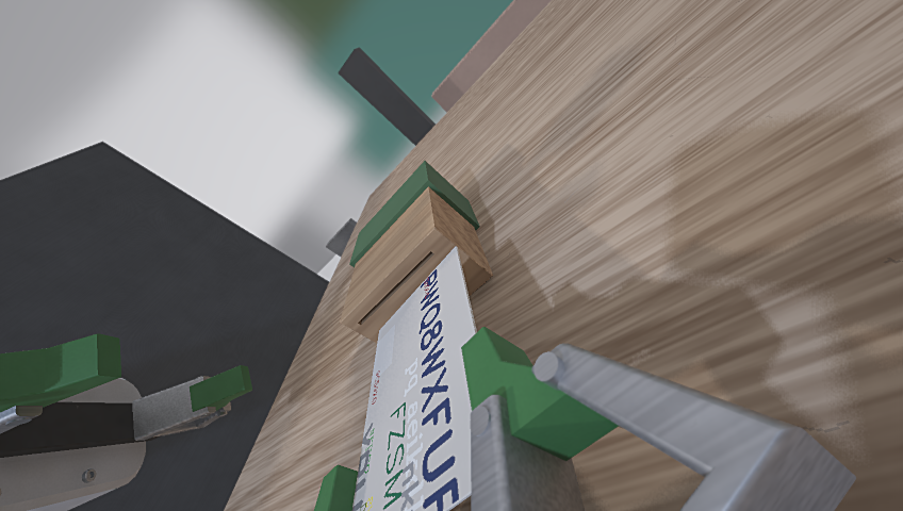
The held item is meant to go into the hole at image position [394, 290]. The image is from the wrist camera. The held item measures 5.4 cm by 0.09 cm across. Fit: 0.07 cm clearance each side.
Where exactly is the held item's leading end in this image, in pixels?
(416, 291)

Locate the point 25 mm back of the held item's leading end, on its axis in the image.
(415, 330)

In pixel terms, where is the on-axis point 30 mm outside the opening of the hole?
(391, 332)

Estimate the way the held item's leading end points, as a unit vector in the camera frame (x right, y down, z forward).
[-0.09, -0.48, 0.87]

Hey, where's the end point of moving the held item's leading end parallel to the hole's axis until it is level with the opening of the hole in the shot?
(415, 269)

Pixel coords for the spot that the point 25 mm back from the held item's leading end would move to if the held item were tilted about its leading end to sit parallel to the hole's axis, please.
(417, 331)

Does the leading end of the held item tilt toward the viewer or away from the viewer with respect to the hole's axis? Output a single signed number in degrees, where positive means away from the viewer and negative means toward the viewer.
+1

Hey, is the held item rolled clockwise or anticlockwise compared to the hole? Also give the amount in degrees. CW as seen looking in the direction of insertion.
anticlockwise, 4°

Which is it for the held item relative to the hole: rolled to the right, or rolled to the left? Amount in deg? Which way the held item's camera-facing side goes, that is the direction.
left, 4°

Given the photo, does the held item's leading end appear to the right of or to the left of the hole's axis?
right

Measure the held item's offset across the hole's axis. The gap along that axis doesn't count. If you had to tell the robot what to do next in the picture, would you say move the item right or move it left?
I'd say move it left.

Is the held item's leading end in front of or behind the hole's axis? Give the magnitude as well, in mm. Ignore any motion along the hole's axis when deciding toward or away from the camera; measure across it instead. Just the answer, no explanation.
in front, 12 mm

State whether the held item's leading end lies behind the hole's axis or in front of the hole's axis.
in front

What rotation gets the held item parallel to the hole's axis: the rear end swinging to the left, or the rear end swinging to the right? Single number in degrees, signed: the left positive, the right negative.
-1

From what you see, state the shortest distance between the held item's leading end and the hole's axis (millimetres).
16 mm
